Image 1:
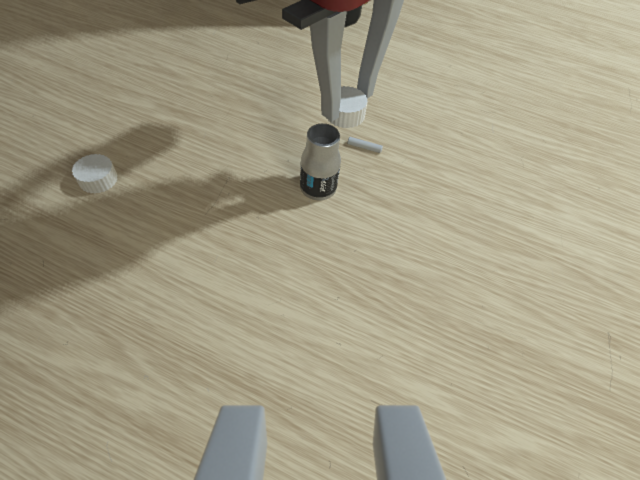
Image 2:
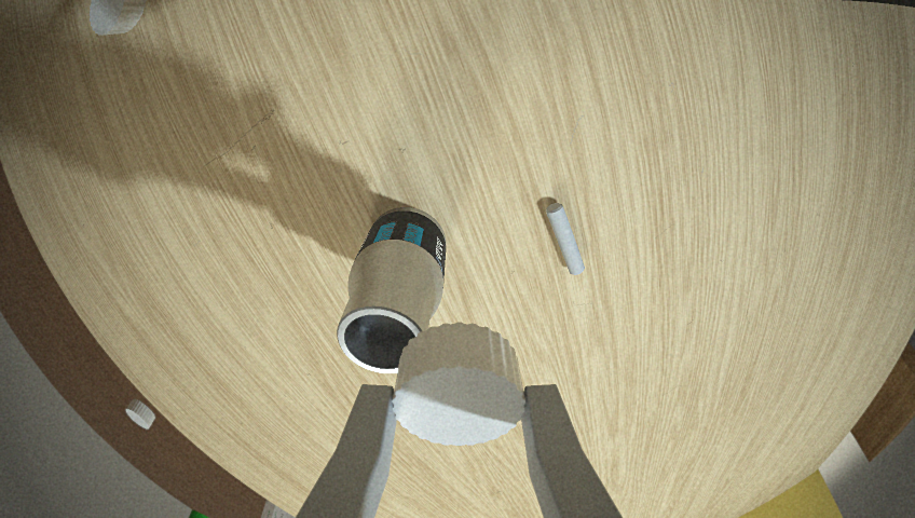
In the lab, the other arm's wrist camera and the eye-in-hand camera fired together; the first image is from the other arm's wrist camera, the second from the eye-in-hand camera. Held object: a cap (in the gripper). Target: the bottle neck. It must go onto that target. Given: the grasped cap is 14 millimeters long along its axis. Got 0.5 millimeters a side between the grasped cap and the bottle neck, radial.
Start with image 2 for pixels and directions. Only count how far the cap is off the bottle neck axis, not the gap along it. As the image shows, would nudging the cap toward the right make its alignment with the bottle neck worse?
Yes
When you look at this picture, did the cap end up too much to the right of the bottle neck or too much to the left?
right
